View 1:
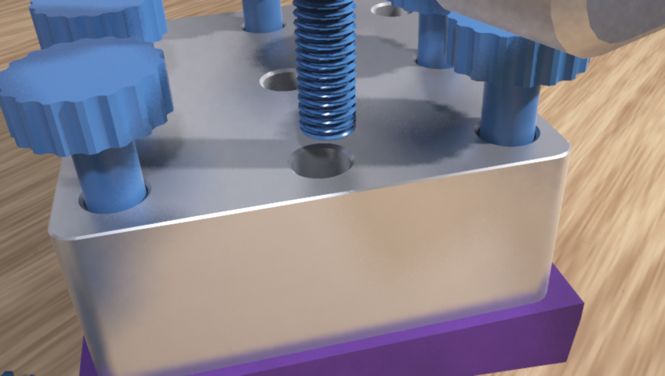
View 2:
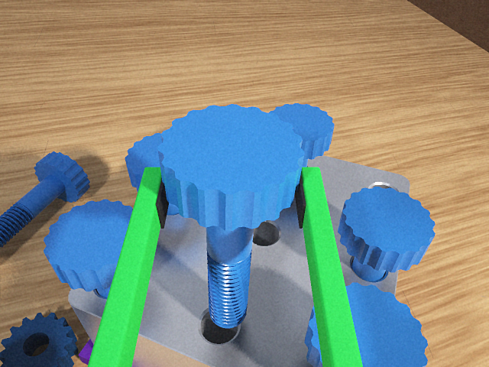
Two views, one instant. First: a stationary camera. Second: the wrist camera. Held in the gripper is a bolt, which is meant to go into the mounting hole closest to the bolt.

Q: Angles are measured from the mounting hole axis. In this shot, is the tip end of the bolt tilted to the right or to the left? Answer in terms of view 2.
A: It's tilted to the left.

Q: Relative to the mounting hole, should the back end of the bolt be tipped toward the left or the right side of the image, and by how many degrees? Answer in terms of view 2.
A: Toward the left side, 1.8 degrees
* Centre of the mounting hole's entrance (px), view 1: [320, 160]
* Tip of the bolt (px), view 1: [327, 127]
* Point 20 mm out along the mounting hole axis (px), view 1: [317, 108]
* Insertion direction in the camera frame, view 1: [0.04, 0.84, 0.55]
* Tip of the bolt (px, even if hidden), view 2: [227, 311]
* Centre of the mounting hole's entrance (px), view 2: [219, 323]
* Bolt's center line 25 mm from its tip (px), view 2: [228, 285]
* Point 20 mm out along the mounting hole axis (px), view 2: [218, 305]
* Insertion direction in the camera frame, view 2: [-0.01, 0.73, 0.68]
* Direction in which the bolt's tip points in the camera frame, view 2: [-0.04, 0.73, 0.68]
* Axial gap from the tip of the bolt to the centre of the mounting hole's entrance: 0.0103 m
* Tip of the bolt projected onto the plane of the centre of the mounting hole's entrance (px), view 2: [228, 320]
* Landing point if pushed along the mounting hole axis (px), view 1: [329, 153]
